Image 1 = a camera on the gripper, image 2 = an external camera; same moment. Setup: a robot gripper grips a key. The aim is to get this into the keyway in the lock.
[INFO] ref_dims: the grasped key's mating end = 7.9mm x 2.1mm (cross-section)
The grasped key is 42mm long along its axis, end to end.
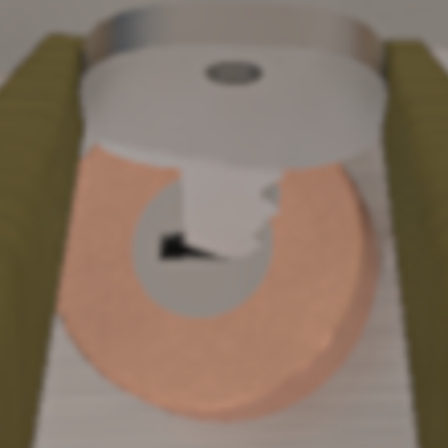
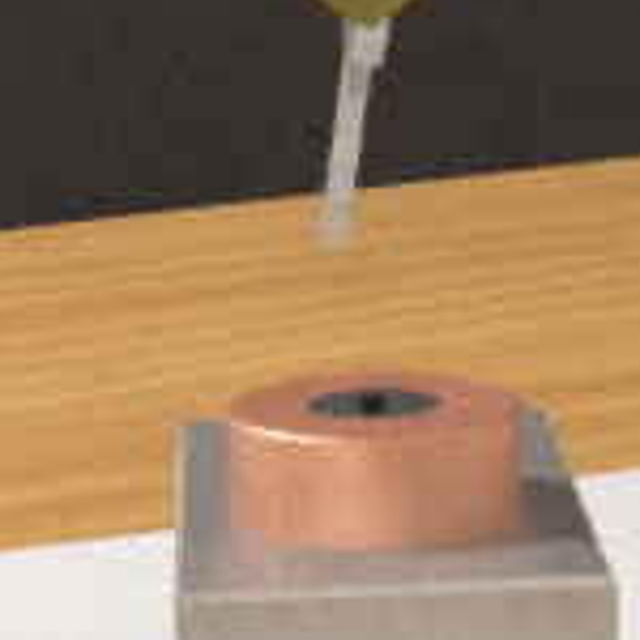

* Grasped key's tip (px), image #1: (232, 243)
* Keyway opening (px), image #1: (202, 245)
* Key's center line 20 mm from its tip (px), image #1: (233, 152)
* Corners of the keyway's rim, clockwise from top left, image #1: (160, 233), (245, 229), (245, 256), (159, 260)
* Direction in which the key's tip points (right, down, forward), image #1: [-0.04, 0.48, 0.88]
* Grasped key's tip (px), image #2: (332, 241)
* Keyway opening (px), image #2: (373, 403)
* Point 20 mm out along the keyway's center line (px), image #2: (366, 214)
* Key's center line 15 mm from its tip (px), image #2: (352, 101)
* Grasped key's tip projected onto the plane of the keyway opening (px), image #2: (340, 420)
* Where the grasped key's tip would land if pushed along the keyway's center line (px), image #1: (273, 280)
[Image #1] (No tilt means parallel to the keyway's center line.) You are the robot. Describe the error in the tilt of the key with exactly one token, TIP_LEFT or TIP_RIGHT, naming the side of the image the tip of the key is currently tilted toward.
TIP_LEFT
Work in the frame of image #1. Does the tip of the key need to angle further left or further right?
Further right
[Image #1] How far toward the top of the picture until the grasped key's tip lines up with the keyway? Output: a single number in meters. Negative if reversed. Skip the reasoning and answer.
+0.0036
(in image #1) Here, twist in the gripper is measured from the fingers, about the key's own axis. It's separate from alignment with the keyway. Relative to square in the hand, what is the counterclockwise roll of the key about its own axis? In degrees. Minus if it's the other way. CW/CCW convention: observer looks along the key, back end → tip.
0
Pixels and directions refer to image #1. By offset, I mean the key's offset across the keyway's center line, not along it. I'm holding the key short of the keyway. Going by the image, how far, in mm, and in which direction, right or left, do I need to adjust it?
7.0 mm, left
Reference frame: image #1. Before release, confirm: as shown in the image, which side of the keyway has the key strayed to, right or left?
Right
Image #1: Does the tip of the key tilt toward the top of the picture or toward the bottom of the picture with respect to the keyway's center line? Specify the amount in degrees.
9° down
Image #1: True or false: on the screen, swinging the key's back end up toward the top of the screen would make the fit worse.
True
